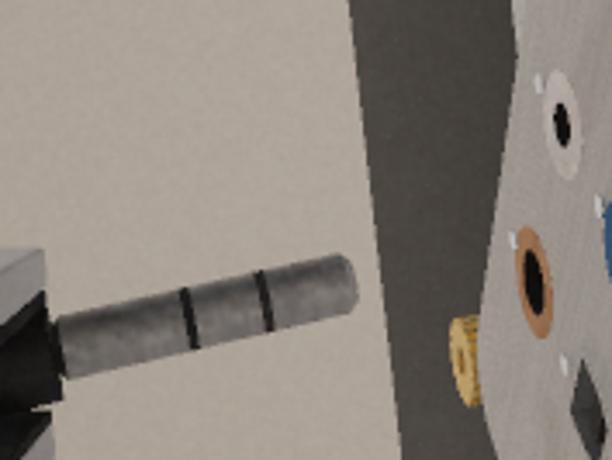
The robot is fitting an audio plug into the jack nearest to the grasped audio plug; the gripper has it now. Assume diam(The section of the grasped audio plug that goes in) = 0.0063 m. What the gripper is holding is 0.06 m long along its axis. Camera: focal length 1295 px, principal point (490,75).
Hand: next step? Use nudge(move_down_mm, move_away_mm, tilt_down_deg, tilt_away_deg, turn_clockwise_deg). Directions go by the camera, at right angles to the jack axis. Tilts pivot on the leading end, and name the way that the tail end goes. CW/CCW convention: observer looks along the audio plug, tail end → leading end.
nudge(2.9, -3.3, -5, 0, 0)
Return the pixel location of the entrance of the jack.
(533,282)
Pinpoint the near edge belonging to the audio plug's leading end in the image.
(356,280)
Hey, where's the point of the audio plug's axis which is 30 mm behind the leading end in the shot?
(53,350)
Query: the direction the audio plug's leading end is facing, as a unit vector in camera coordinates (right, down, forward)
[0.94, -0.18, 0.29]
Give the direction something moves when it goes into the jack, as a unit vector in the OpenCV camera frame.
[0.95, -0.10, 0.28]
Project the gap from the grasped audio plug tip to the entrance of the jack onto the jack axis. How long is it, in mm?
18.4 mm
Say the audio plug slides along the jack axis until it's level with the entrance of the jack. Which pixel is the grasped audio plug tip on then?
(521,256)
